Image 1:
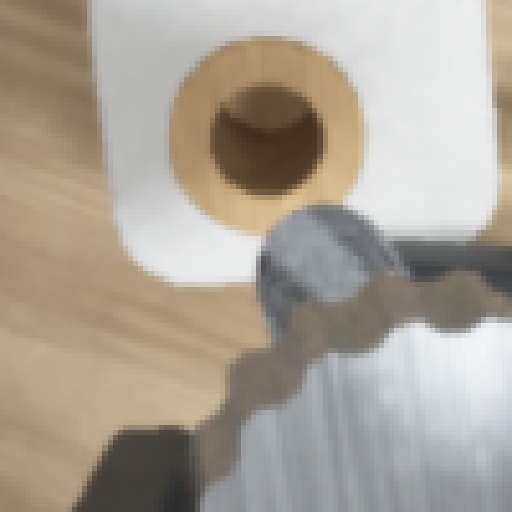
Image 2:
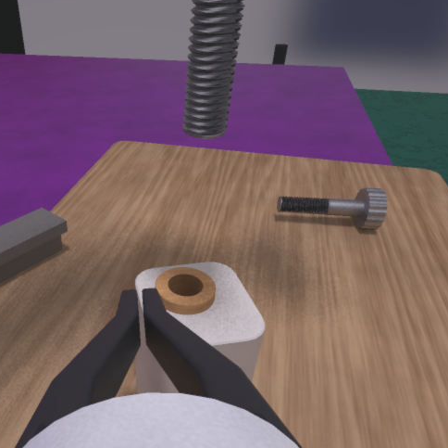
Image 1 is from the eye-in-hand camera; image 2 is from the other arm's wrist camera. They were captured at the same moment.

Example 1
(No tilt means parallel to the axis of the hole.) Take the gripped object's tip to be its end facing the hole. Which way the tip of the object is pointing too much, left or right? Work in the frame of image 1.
It points too much to the left.

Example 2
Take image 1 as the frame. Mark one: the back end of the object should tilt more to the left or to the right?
left

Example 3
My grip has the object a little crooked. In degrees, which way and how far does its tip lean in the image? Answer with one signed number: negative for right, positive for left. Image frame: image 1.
5°

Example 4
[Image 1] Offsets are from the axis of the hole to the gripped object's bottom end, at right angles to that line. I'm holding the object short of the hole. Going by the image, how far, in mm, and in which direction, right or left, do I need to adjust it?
6.4 mm, left
